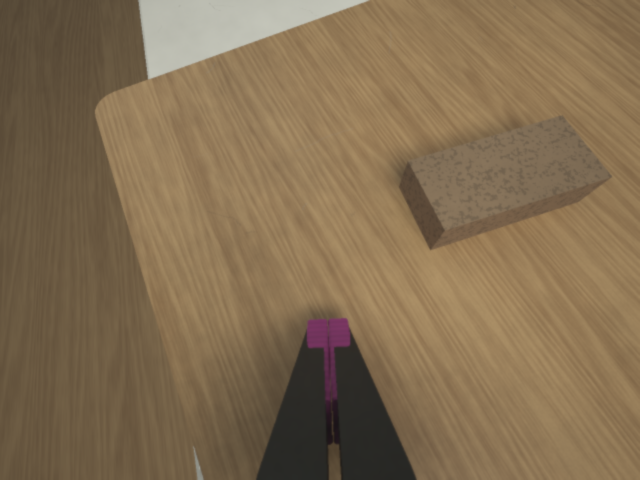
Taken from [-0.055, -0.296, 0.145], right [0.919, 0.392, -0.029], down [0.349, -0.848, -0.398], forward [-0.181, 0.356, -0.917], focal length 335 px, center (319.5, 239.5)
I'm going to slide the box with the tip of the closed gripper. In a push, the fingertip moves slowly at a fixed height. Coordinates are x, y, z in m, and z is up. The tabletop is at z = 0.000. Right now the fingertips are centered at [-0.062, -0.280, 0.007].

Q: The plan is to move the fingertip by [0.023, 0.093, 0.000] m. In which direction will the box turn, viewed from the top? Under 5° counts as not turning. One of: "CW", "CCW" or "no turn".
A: CW

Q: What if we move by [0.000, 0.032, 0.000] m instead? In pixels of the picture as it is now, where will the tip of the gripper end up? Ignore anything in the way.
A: [357, 266]
